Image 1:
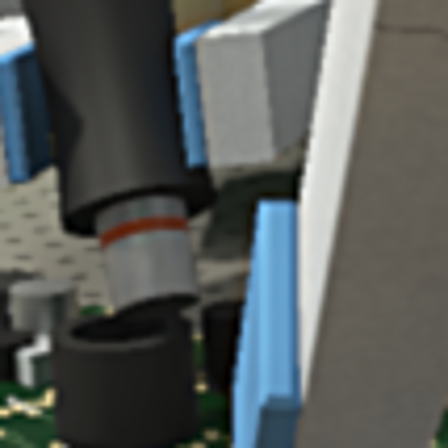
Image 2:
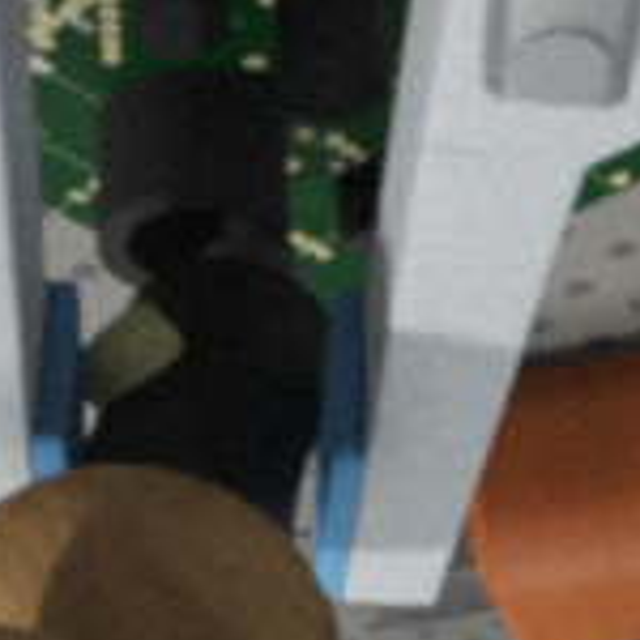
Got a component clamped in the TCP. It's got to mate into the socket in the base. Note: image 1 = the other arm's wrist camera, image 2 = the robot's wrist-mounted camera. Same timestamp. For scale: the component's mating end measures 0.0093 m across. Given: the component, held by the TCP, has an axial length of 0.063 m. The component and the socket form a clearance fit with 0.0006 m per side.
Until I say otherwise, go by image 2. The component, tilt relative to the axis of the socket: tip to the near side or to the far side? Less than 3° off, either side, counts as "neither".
far side

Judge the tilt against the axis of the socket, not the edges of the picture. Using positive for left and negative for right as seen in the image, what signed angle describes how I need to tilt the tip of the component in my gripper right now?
10.8°

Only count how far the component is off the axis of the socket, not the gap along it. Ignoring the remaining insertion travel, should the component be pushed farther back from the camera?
No.

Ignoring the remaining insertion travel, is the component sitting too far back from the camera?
Yes.

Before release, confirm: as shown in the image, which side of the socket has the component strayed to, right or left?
Right
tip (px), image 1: x=158, y=307
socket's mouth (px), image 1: x=120, y=329
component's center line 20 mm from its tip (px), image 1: x=122, y=123
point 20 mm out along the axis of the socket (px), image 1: x=105, y=138
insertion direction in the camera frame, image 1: [0.07, 0.95, 0.31]
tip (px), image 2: x=252, y=286
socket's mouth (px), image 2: x=193, y=246
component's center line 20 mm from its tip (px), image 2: x=206, y=430
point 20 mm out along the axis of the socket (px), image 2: x=199, y=480
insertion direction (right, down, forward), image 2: [-0.04, -0.90, 0.44]
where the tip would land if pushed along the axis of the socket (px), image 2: x=251, y=257
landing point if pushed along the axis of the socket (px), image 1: x=160, y=332
